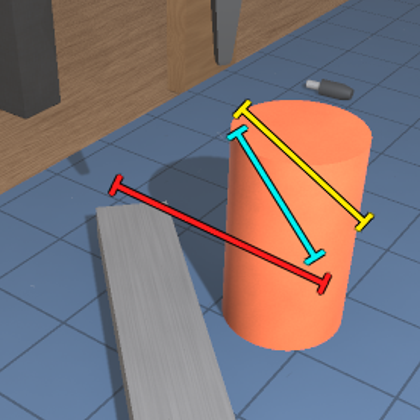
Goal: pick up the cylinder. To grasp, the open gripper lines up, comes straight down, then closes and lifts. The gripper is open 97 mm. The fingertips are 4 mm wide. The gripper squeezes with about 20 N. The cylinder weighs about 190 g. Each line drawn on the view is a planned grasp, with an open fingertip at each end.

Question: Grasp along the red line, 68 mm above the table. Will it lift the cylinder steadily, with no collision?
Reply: No.
